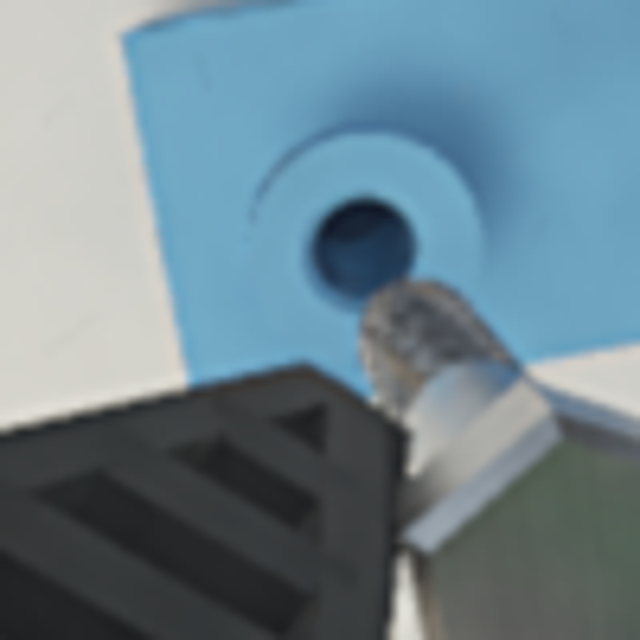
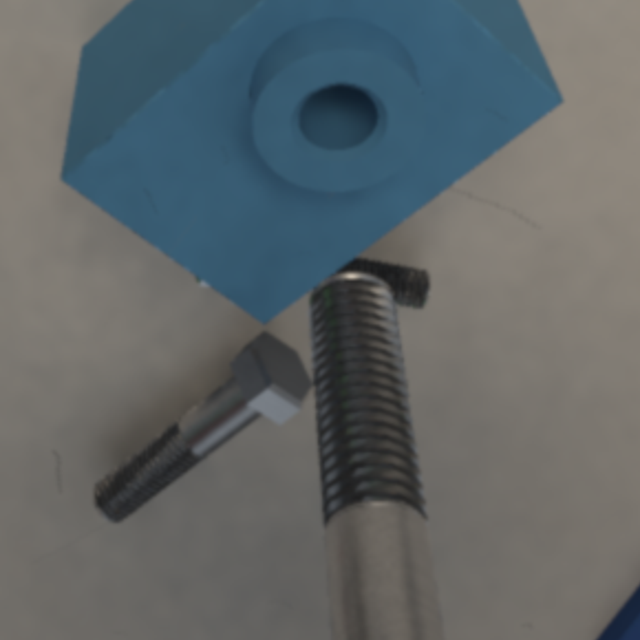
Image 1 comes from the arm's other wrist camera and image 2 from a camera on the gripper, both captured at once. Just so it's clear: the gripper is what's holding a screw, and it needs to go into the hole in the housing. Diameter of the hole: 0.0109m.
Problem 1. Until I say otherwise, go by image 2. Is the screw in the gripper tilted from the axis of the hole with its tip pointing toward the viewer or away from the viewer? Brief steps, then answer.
If it were straight, the screw would be seen about 44° from end-on
It's seen about 46° from end-on
Its tail end leans 46 - 44 = 2° away from the viewer, so its tip points toward the viewer
Answer: toward
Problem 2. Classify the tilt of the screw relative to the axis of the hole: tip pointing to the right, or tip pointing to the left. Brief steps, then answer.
Tip at (351, 301)
30 mm back along its center line: (377, 540)
If it were straight, that would be at (385, 532)
The difference has a component of 9.5 px to the left
At about 10.92 px/mm, that's 9.5 / 10.92 = 0.9 mm
Its tail end leans asin(0.9 / 30) = 2° that way, so its tip points to the right
Answer: right
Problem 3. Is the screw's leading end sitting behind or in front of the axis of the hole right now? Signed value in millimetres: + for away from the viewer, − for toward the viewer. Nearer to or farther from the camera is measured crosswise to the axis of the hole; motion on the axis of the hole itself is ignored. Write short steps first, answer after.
Tip at (351, 301), hole at (339, 123)
Gap along the axis ≈ 33.7 mm
Pushed straight in, it lands at (325, 127)
Its miss has a component of 2.2 px away from the viewer
Scale that way ≈ 5.95 px/mm
Offset = 2.2 / 5.95 = 0.4 mm
Answer: +0.4
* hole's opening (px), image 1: (365, 250)
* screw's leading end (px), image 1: (416, 335)
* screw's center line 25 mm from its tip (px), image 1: (468, 417)
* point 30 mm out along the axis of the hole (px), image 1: (388, 318)
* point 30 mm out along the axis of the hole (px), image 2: (364, 274)
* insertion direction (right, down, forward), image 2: [0.00, -0.52, 0.85]
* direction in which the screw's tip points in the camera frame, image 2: [0.02, -0.56, 0.83]
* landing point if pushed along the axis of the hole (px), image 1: (384, 255)
